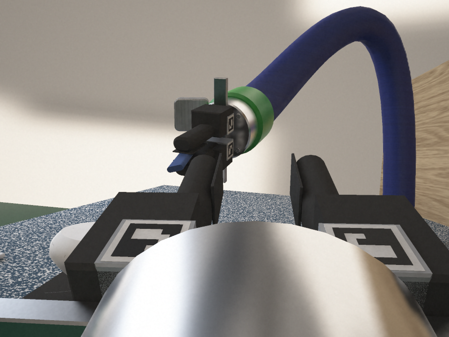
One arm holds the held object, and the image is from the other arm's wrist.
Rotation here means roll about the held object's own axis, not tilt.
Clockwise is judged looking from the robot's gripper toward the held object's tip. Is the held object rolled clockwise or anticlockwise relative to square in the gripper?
Clockwise
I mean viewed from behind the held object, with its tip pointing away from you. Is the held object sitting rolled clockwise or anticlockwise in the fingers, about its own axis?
Clockwise
